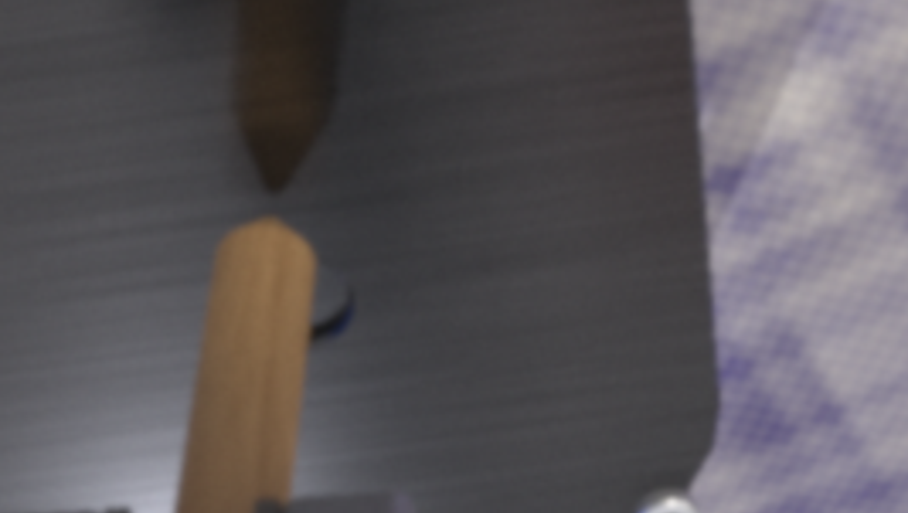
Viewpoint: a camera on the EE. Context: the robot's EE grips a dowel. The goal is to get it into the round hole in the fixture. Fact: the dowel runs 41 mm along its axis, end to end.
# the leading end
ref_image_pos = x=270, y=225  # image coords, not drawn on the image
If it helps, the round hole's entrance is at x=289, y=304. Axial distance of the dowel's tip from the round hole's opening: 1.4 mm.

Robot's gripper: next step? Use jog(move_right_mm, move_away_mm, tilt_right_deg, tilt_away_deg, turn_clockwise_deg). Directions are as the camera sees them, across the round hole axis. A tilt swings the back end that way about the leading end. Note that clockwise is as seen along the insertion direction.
jog(1.6, 8.6, 3, -1, 0)
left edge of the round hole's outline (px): x=228, y=299
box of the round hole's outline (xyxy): [229, 258, 349, 347]
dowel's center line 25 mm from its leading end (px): x=235, y=488
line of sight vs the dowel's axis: 40 degrees
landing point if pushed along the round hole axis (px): x=271, y=212
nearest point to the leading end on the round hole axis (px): x=288, y=316
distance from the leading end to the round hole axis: 8.8 mm
